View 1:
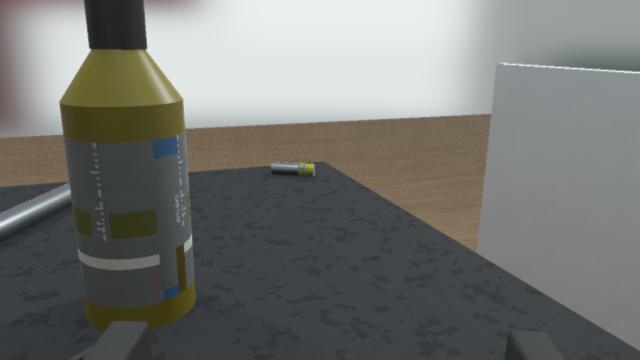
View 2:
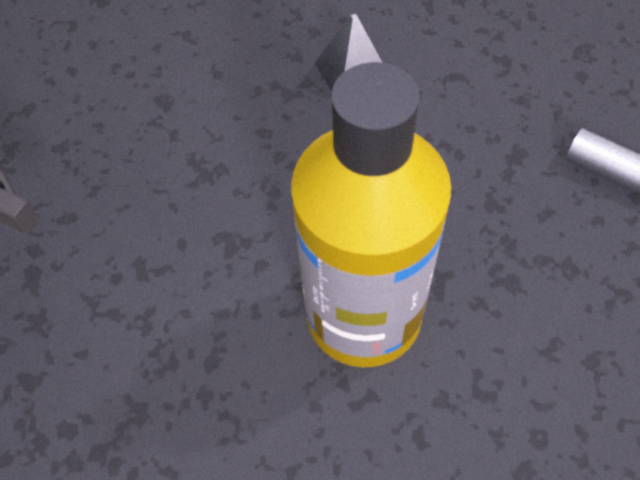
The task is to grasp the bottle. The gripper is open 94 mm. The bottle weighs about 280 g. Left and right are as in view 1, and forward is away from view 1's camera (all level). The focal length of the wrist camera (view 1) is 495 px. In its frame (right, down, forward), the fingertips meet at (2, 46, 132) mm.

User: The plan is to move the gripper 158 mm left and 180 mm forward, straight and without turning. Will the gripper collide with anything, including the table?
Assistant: Yes.

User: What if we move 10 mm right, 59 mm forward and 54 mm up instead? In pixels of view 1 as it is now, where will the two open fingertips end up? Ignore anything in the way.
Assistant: (222, 116) and (489, 121)

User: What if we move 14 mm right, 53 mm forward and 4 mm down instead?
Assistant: (235, 274) and (488, 280)

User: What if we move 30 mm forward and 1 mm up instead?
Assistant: (181, 292) and (471, 299)

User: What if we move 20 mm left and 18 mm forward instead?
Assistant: (104, 313) and (415, 321)

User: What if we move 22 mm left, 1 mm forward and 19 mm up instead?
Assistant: (62, 283) and (425, 292)

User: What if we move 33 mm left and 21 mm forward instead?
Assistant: (68, 307) and (372, 314)
